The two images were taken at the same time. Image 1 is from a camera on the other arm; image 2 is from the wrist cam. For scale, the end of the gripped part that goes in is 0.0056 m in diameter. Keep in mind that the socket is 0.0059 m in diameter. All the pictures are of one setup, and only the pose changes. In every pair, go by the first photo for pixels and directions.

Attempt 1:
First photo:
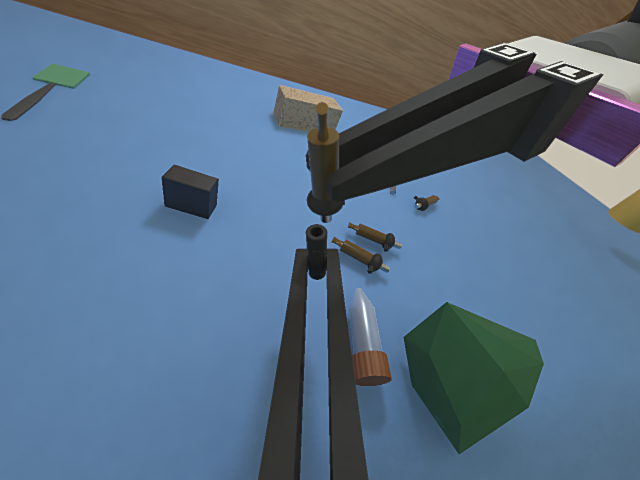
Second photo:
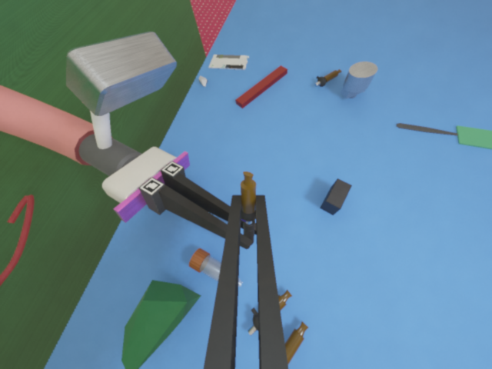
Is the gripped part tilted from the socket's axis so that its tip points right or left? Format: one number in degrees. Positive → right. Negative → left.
2
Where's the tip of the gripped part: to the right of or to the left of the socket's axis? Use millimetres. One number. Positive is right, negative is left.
4.6
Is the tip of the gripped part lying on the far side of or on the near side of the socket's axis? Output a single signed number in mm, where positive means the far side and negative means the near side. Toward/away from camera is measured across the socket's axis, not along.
2.3
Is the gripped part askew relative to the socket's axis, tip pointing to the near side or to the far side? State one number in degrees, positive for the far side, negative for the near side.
2

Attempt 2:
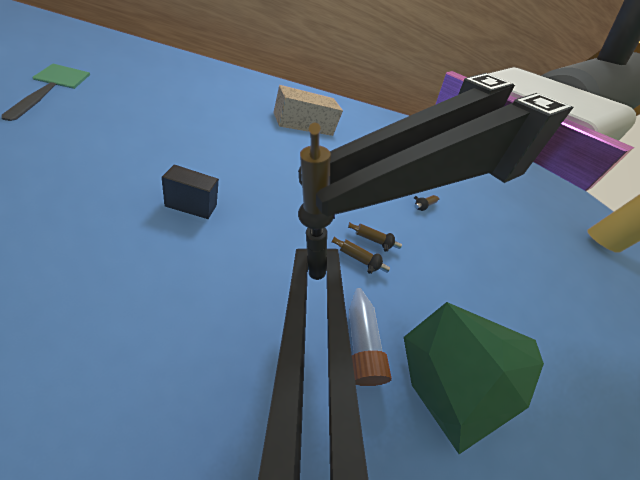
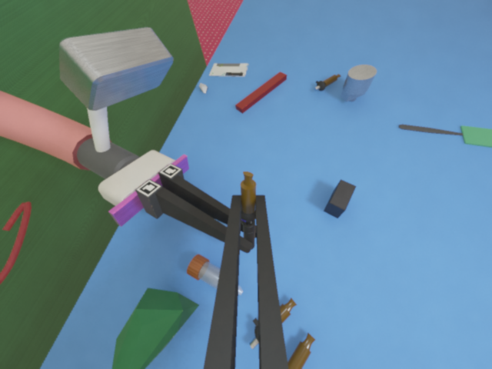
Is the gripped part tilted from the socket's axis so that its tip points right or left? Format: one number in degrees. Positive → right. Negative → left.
0
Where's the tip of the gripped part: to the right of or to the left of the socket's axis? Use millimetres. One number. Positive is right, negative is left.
0.0
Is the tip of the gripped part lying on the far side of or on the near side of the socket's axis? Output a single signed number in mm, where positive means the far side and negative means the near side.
-0.1
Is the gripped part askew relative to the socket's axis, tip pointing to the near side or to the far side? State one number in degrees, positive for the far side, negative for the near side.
0
